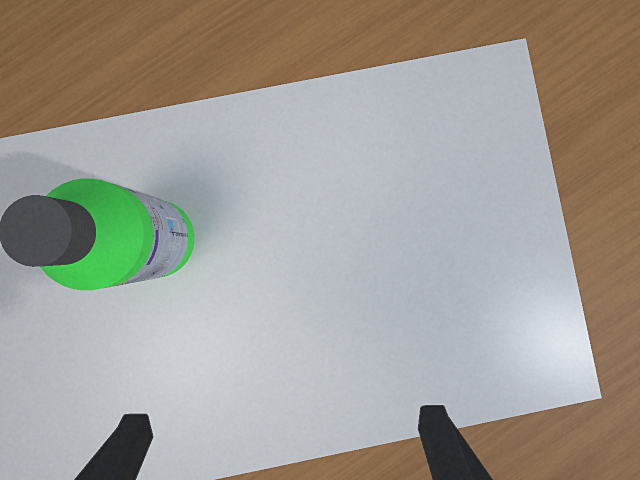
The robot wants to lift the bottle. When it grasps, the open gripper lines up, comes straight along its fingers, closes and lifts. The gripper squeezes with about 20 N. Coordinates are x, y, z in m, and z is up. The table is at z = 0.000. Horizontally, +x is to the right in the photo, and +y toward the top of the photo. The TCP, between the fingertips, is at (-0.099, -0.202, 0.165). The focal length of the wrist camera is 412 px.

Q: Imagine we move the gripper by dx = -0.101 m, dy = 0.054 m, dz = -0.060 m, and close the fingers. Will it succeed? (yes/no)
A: yes
